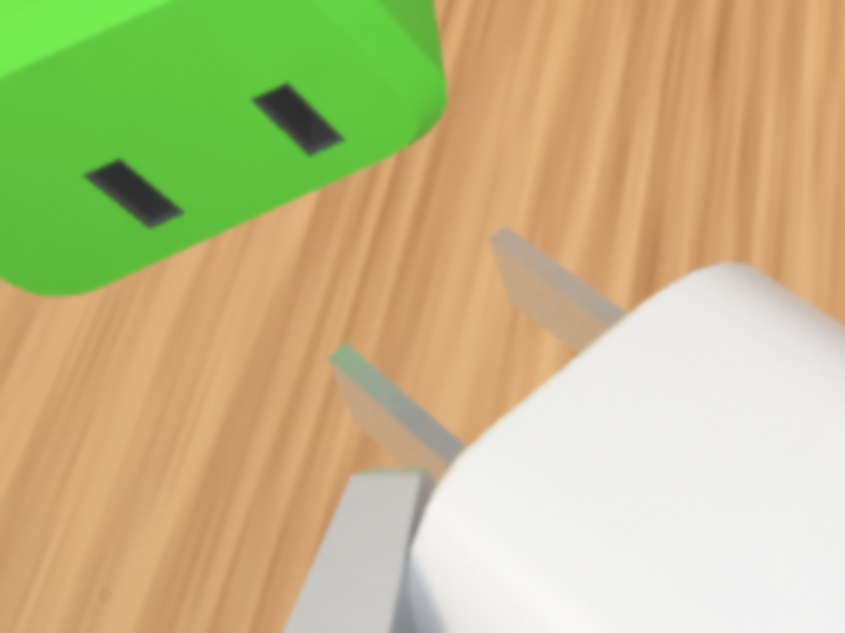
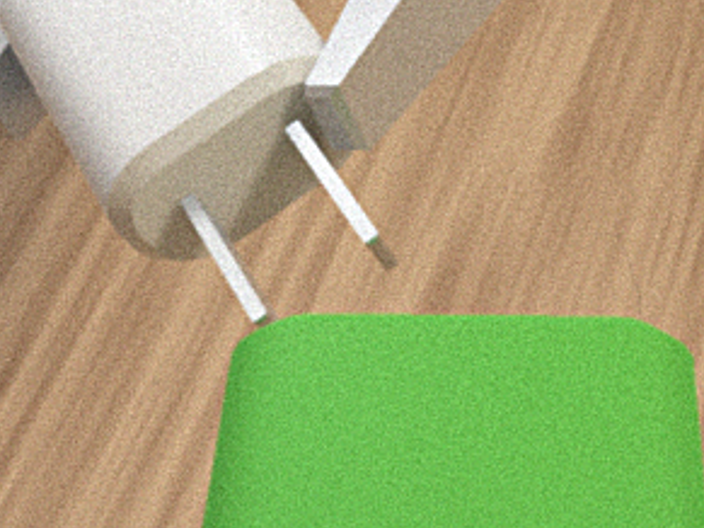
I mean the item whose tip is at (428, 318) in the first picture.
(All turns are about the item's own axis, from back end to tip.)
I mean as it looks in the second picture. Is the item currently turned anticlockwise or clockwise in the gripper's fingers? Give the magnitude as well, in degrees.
Clockwise, 9°

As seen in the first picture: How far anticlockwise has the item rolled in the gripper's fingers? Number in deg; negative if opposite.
9

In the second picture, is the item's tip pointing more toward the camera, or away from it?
Toward

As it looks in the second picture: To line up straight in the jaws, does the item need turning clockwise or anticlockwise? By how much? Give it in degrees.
Anticlockwise, 9°

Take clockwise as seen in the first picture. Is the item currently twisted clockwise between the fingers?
No
